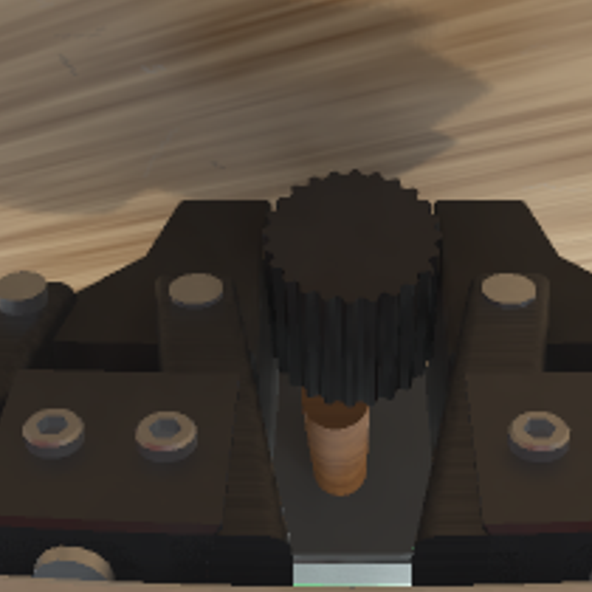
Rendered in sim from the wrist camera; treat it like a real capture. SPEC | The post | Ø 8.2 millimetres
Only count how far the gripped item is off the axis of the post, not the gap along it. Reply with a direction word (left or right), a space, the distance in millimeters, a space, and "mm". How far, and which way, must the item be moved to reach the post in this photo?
left 2.0 mm

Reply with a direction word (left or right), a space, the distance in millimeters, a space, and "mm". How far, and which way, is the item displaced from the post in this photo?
right 2.0 mm

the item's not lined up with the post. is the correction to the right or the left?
to the left

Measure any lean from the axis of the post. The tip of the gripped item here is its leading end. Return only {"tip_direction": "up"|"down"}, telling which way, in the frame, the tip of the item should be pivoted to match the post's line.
{"tip_direction": "up"}

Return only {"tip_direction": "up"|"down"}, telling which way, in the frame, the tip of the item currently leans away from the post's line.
{"tip_direction": "down"}

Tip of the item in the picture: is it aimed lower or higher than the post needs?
lower
